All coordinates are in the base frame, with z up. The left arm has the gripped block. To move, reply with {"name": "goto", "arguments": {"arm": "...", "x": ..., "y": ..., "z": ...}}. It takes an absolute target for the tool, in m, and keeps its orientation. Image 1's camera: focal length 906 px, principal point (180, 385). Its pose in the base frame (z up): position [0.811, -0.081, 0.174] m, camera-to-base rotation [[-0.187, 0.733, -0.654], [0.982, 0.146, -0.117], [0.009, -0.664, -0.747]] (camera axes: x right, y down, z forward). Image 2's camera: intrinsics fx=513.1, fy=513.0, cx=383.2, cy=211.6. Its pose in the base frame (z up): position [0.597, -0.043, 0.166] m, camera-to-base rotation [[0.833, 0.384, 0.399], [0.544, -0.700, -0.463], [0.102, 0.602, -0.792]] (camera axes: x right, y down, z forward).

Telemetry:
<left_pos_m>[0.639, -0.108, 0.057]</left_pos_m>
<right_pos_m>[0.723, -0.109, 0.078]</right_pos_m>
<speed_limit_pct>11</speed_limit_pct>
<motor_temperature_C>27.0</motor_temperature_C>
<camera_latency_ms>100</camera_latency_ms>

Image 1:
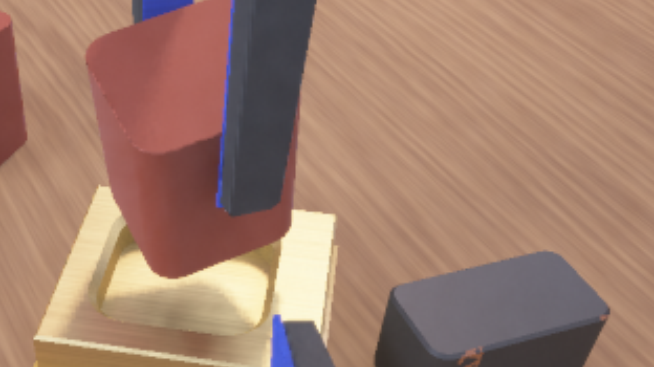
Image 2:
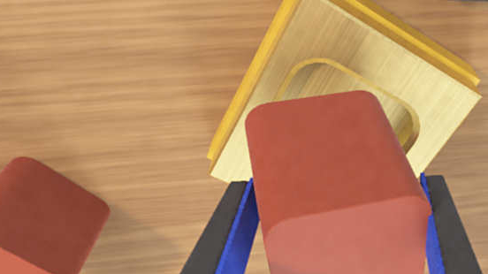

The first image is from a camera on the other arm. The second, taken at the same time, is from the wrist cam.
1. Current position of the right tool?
[0.723, -0.109, 0.078]

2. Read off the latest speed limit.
11%
